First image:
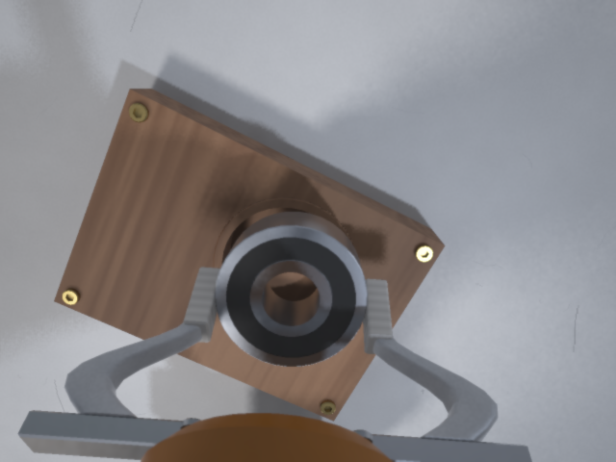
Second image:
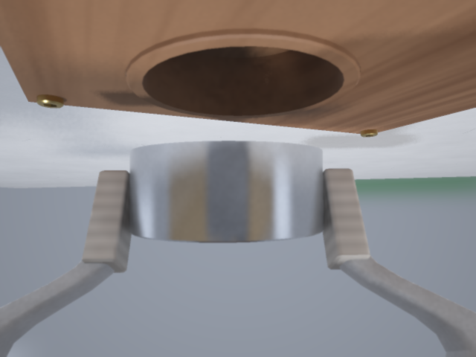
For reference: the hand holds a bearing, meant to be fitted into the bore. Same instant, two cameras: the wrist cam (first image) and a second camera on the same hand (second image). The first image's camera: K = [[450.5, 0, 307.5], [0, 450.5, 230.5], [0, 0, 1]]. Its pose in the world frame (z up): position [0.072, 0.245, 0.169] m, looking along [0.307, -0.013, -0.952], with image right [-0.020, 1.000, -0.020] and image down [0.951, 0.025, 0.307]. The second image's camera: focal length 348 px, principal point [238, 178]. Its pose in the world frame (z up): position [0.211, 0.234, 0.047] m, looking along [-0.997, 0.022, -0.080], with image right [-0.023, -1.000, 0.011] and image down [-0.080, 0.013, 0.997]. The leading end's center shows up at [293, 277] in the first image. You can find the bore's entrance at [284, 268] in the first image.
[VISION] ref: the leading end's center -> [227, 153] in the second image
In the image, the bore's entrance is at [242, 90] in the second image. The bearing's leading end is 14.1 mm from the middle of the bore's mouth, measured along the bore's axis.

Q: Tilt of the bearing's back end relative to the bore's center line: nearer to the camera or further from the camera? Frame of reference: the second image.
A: further
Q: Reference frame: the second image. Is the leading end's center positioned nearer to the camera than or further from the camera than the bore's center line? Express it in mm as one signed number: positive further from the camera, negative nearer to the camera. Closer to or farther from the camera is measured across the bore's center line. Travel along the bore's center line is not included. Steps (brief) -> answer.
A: The second image: leading end at [227, 153], bore at [242, 90]
The first image: leading end at [293, 277], bore at [284, 268]
Let g be the gap along the axis, d the offset away from the second image's camera, and s the offset to the right in the second image
s ≈ -3.8 mm
In the second image it looks 14.3 mm out along the axis: 0.95 g + 0.32 d + 0.01 s = 14.3
In the first image it looks 2.4 mm out along the axis: 0.39 g - 0.91 d + 0.12 s = 2.4
Solving: g = 14.1 mm, d = 2.9 mm
Final answer: +2.9
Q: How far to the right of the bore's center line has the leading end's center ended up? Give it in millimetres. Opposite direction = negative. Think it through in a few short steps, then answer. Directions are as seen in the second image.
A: Leading end at [227, 153], bore at [242, 90]
Gap along the axis ≈ 14.1 mm
Pushed straight in, it lands at [226, 94]
Its miss has a component of 16.2 px to the left
Scale that way ≈ 4.28 px/mm
Offset = 16.2 / 4.28 = 3.8 mm
Final answer: -3.8
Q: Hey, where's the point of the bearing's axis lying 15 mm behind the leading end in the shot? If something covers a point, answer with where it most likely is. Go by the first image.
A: [291, 296]
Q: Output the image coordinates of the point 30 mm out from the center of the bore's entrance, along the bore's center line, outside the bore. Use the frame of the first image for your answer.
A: [277, 308]
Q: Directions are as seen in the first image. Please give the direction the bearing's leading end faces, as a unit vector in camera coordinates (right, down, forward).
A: [0.01, -0.26, 0.96]
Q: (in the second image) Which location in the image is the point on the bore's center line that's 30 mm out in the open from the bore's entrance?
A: [244, 222]
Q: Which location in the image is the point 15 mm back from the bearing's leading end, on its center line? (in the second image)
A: [227, 218]
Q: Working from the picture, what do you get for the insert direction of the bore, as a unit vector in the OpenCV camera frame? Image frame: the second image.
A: [-0.01, -1.00, 0.08]
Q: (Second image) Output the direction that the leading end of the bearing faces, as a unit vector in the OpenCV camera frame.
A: [-0.01, -1.00, 0.03]
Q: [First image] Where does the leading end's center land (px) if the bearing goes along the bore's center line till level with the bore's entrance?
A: [295, 261]
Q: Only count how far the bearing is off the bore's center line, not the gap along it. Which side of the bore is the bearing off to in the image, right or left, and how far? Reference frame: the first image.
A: Right, 3.5 mm
